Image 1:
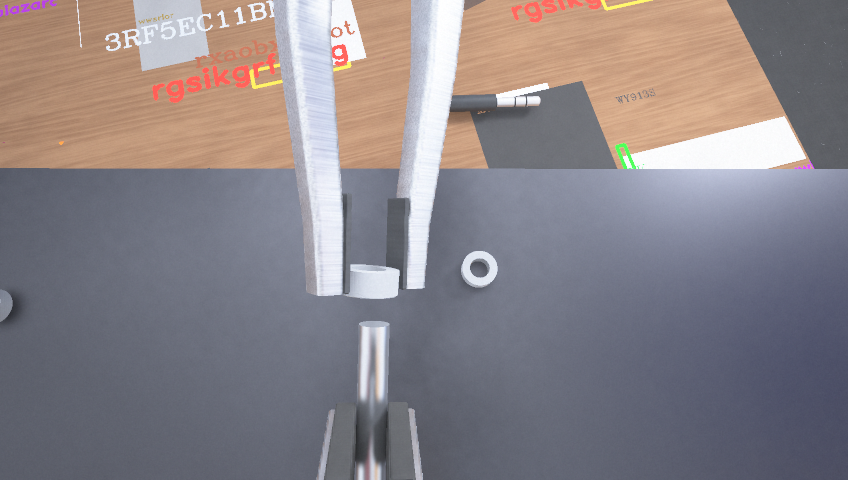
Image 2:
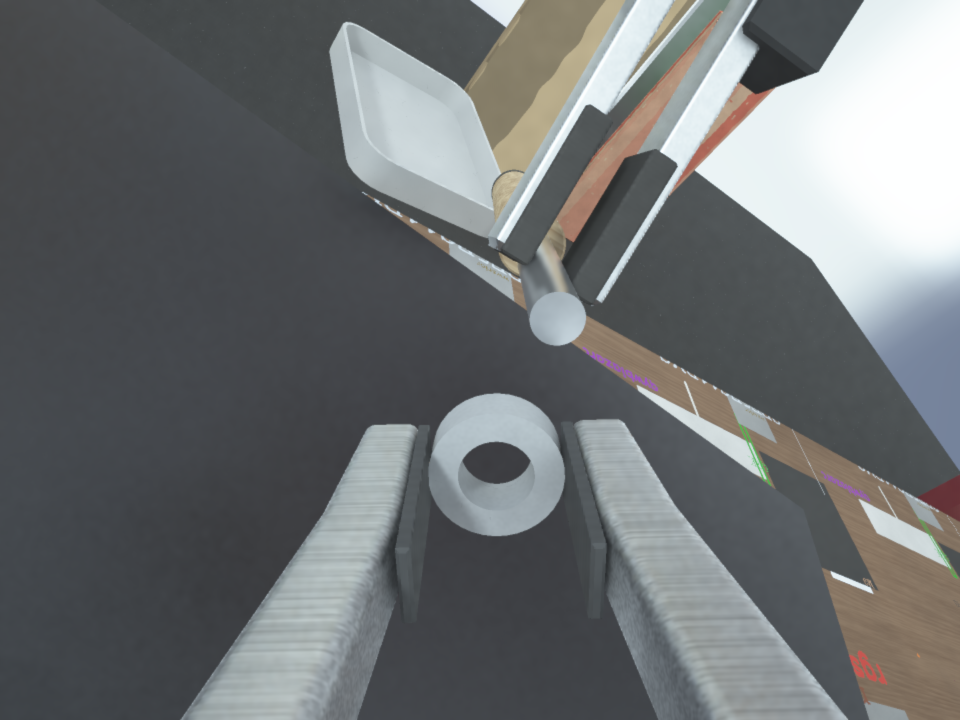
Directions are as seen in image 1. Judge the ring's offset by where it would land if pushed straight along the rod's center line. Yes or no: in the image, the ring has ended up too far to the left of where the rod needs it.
Yes
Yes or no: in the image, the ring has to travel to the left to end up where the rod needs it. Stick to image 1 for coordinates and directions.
No
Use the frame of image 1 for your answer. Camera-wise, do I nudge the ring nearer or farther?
nearer
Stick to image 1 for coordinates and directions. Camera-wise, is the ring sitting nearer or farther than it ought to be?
farther
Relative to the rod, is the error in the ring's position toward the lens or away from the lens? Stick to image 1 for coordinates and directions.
Away from the lens
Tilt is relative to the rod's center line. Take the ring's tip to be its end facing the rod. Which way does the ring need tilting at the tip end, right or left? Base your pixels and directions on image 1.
Right
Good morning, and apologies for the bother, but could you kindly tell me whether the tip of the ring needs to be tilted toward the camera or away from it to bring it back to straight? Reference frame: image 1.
Toward
